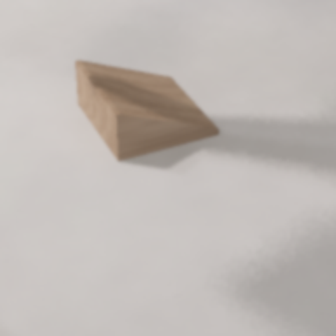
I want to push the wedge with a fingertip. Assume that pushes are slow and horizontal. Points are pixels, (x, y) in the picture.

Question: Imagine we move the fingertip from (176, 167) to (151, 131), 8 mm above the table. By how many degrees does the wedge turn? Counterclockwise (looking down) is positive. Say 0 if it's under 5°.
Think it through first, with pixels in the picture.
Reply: In the picture, it goes mostly up.
The center of mass is at (133, 107).
The push's line passes through the center of mass.
Pushing up, through the center of mass, slides it with almost no turn.
Answer: 0
